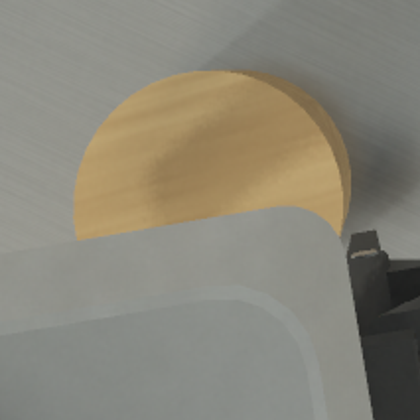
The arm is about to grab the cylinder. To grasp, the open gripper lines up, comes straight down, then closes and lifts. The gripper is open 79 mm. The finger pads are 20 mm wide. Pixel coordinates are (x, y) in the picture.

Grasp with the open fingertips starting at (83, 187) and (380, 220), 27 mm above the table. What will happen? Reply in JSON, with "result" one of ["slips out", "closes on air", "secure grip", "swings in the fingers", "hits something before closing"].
{"result": "secure grip"}
